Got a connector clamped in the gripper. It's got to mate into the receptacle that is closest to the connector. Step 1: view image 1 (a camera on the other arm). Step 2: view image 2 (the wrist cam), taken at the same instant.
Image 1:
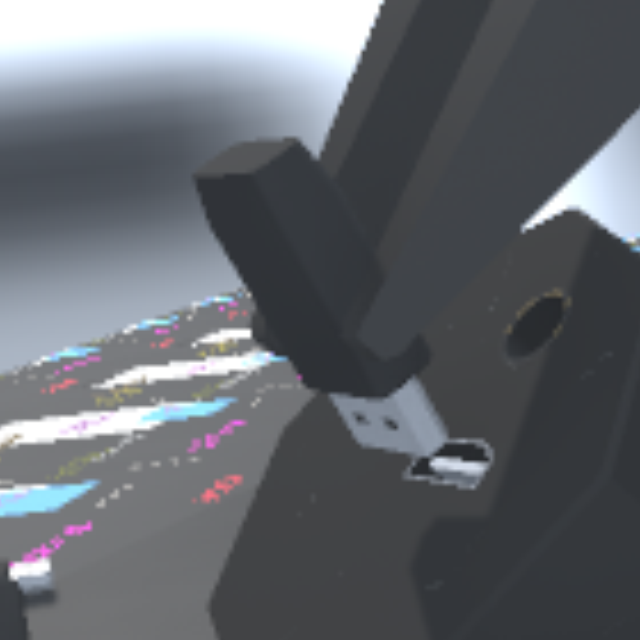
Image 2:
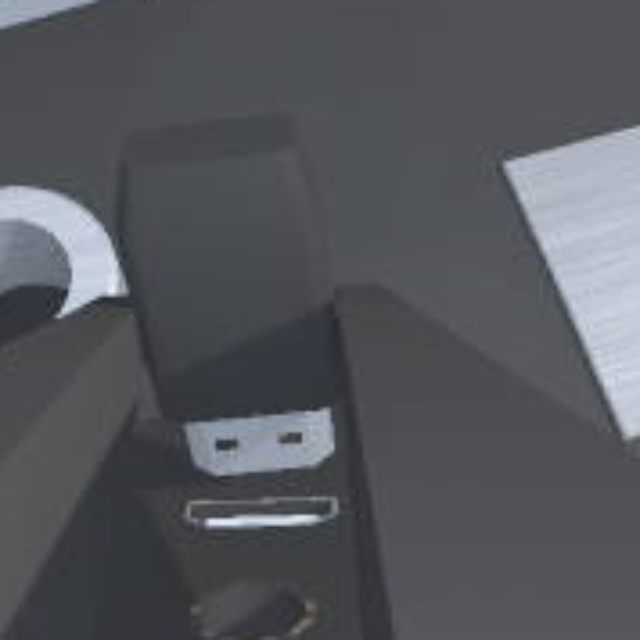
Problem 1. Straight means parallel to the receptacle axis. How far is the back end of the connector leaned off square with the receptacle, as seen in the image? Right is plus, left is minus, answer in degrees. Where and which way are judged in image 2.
-5°
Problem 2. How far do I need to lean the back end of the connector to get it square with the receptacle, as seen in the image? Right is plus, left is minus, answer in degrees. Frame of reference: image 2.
5°
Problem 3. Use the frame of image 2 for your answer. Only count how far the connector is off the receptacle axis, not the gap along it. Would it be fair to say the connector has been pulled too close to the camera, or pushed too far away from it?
pushed
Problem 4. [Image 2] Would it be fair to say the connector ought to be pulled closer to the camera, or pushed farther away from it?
pulled
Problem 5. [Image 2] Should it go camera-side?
Yes.
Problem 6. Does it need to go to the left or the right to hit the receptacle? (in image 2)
left
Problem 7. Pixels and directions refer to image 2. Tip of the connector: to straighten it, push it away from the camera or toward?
Toward
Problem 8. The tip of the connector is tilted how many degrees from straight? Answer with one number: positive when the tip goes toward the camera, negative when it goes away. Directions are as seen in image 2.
-18°
